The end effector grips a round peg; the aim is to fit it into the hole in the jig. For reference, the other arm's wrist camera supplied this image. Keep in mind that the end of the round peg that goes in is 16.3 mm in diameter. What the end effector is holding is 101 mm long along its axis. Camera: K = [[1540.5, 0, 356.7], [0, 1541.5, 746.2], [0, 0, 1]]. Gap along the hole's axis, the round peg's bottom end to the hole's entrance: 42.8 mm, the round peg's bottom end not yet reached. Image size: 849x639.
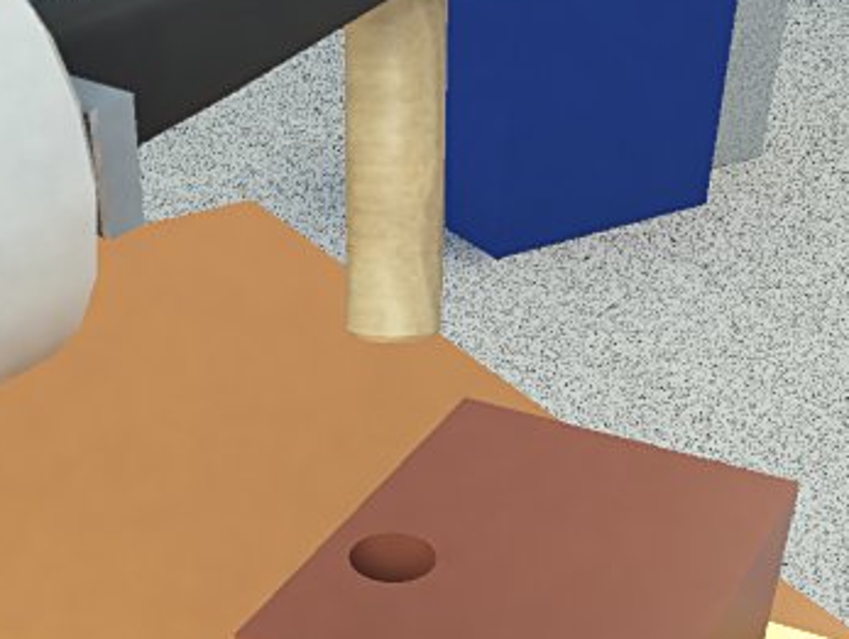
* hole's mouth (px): [392, 557]
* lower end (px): [393, 335]
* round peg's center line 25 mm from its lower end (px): [394, 180]
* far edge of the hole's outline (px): [393, 532]
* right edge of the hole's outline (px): [436, 558]
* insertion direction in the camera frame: [0.00, 0.75, 0.66]
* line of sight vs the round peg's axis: 80 deg
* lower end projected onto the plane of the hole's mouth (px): [390, 544]
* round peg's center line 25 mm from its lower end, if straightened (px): [396, 190]
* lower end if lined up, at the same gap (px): [397, 346]
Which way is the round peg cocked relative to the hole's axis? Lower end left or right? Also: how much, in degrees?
1 deg right
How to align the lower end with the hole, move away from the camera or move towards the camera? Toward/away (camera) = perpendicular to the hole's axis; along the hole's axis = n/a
towards
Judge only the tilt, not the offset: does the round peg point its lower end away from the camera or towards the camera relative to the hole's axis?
towards
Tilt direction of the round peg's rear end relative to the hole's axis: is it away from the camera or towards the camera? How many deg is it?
16 deg away
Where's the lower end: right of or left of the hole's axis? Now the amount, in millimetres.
0.6 mm left
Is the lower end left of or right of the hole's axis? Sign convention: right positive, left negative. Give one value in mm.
-0.6
